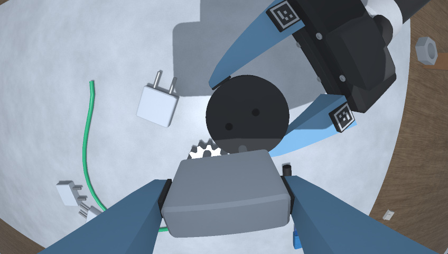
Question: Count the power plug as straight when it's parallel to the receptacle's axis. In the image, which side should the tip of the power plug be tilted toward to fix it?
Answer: Right

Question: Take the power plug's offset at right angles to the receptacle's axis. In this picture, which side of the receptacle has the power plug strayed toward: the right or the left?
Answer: It has strayed toward the left.

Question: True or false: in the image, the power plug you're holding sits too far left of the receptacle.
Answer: True

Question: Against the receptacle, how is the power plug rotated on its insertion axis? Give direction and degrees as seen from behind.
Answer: Clockwise 22°

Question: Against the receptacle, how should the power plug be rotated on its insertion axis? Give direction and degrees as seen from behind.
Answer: Anticlockwise 22°

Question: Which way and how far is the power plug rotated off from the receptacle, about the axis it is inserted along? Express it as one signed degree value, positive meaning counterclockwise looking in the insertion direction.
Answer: -22°

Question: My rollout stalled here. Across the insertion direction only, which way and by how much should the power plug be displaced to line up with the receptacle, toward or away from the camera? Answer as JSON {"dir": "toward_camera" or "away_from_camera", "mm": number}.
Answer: {"dir": "toward_camera", "mm": 12.6}

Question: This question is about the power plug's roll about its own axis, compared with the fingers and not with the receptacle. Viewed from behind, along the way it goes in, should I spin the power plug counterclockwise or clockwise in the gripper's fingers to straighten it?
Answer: clockwise

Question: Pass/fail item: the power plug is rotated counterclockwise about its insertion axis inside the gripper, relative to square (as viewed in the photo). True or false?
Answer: True

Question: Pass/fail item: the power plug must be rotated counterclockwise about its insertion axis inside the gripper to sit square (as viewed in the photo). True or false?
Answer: False
